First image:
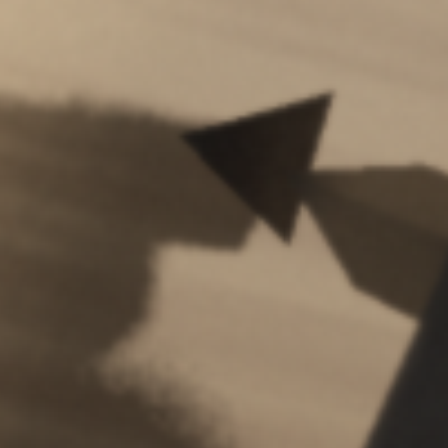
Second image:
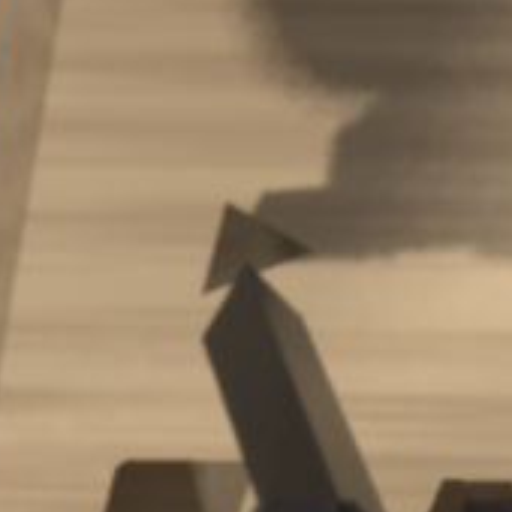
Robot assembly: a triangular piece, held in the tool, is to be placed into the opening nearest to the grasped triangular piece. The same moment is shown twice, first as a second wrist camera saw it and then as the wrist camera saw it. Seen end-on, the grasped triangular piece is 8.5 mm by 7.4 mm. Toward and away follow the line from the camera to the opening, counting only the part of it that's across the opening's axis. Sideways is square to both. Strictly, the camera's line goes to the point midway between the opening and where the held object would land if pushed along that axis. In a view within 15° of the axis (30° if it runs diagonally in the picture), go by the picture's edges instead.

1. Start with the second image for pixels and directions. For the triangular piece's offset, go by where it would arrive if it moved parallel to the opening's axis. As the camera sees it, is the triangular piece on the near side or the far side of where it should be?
the near side

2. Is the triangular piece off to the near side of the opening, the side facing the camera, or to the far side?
near

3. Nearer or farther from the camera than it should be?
nearer

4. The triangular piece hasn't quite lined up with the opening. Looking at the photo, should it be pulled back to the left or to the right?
It should be pulled back to the right.

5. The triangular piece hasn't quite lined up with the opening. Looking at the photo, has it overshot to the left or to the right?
It has overshot to the left.

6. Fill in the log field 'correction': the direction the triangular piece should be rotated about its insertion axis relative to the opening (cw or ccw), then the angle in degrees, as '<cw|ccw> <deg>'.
ccw 13

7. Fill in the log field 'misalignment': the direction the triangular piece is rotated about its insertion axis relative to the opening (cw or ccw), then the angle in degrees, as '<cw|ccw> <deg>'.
cw 13
